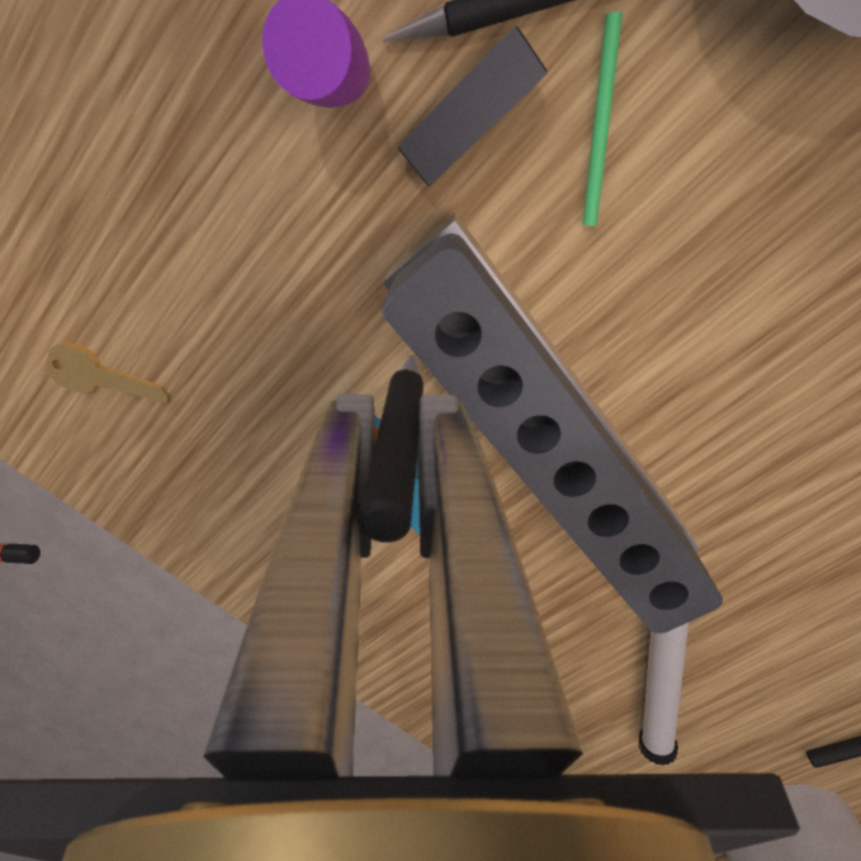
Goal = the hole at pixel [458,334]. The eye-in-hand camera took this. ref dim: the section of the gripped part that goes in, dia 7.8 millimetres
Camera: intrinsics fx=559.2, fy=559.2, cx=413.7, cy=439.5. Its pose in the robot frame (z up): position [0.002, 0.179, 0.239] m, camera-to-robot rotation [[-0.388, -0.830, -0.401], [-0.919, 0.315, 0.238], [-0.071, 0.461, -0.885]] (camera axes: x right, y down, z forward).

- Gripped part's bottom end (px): (410, 357)
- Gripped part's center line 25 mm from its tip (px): (404, 396)
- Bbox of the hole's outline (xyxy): [434, 311, 481, 357]
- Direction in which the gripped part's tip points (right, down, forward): [0.05, -0.48, 0.88]
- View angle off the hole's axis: 17°
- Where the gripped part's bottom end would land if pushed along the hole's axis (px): (411, 354)
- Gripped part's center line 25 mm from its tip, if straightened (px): (402, 394)
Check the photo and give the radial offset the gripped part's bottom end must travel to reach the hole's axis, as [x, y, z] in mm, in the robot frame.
[0.5, -13.4, 0.0]
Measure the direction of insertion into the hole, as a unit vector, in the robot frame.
[0.00, 0.00, -1.00]
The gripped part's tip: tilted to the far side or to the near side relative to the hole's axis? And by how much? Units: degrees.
Near side, 1°
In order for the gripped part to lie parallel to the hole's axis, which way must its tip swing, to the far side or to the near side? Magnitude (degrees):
Far side, 1°
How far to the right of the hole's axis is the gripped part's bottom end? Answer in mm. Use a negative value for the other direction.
-11
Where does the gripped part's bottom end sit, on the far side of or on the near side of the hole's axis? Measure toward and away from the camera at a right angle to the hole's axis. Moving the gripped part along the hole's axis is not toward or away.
Far side
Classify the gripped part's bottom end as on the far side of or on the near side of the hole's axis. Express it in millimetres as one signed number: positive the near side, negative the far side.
-7
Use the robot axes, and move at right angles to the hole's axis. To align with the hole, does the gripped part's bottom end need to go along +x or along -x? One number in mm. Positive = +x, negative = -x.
1
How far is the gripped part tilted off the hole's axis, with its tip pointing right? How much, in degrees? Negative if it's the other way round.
-1
